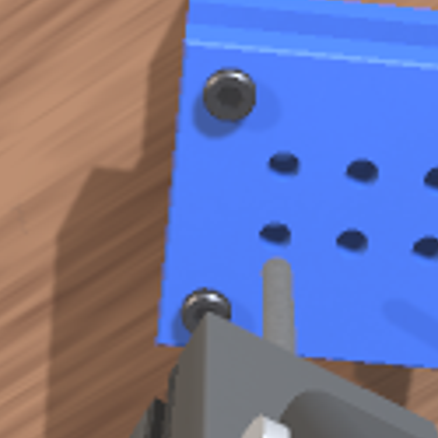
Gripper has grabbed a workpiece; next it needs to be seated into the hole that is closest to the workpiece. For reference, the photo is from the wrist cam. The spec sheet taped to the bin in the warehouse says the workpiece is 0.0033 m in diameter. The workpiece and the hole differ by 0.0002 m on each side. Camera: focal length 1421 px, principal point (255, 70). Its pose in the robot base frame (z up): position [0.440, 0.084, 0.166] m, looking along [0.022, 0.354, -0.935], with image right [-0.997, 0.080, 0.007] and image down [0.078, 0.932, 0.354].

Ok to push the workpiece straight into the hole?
Yes. It's lined up and straight, so push it straight in.

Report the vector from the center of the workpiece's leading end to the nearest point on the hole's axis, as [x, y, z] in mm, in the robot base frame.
[0.0, 0.0, 0.0]

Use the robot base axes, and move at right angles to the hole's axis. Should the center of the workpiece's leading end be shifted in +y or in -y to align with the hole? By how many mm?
0.0 mm

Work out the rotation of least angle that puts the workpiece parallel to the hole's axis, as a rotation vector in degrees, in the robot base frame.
[0, 0, 0]
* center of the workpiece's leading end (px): (276, 269)
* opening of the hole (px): (275, 236)
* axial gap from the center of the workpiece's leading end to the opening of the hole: 7.6 mm
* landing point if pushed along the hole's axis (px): (275, 236)
